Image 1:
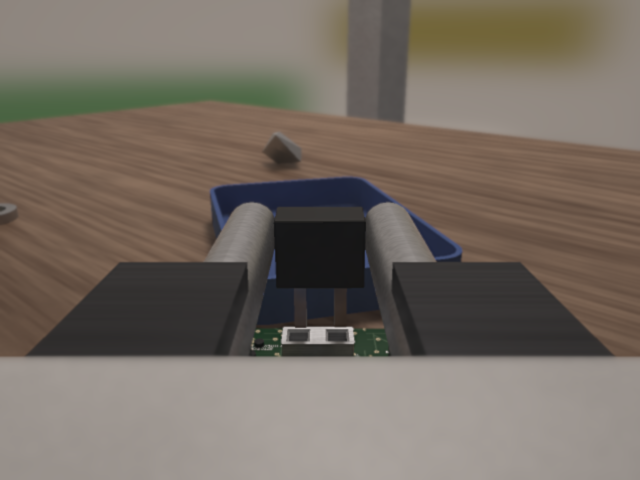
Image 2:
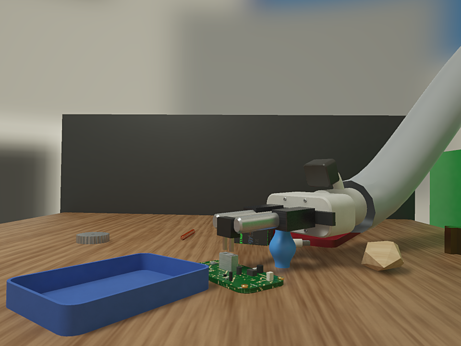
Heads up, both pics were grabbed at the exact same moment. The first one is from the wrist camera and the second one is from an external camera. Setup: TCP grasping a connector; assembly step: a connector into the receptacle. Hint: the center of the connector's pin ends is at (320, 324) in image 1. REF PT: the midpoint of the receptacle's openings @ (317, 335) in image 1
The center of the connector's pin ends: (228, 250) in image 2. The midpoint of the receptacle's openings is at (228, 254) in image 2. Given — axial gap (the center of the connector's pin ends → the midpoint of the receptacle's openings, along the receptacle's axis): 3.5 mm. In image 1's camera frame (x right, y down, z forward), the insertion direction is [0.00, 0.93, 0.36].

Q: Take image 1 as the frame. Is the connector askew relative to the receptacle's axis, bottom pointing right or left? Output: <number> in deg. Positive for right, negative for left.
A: 0
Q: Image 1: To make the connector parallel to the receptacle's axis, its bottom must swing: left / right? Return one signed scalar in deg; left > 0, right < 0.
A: 0
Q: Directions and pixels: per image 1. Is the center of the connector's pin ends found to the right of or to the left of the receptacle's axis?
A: Right
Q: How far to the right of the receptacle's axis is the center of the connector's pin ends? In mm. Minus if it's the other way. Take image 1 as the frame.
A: +1
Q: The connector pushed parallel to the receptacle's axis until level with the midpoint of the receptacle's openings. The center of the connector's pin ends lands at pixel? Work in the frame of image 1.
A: (320, 334)
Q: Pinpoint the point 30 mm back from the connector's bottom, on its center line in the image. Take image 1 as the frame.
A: (319, 233)
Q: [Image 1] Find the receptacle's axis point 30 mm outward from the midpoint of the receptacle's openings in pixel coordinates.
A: (317, 244)
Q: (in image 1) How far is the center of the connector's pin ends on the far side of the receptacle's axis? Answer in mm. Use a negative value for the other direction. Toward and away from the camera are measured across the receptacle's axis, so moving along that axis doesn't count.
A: 0
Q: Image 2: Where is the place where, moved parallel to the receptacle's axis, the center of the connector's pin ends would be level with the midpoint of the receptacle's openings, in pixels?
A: (227, 253)
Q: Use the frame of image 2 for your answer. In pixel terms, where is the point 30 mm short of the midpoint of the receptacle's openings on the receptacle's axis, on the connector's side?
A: (229, 226)
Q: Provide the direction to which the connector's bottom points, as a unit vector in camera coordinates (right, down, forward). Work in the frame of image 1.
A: [0.01, 0.93, 0.36]
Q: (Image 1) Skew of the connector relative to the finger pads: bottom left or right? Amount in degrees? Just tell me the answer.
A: 0°
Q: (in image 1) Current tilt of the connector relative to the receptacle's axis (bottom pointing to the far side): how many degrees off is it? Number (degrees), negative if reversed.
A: 0
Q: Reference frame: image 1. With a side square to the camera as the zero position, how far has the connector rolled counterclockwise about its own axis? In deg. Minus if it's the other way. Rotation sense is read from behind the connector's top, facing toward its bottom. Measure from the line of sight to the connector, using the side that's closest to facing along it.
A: 0
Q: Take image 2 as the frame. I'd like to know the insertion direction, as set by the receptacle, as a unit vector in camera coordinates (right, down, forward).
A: [-0.01, 1.00, -0.01]
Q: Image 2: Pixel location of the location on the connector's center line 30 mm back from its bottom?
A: (228, 222)
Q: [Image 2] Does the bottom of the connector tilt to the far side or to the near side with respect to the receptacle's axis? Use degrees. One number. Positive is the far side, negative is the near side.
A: 0
